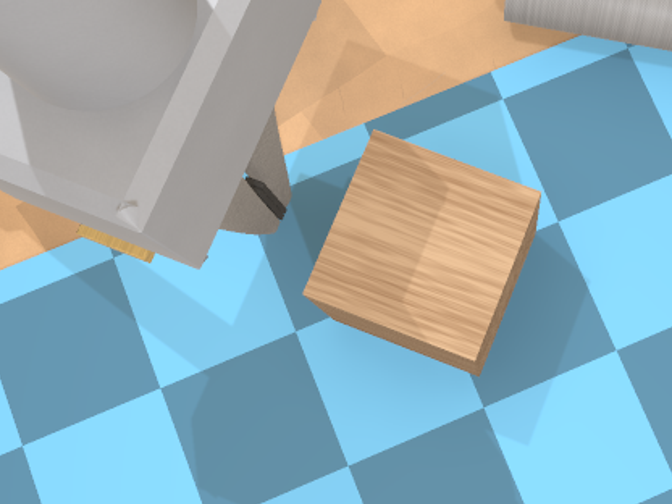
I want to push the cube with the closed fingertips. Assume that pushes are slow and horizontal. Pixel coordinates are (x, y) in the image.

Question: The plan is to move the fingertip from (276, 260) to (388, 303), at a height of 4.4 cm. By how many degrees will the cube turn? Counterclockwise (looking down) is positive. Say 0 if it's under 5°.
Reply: 17
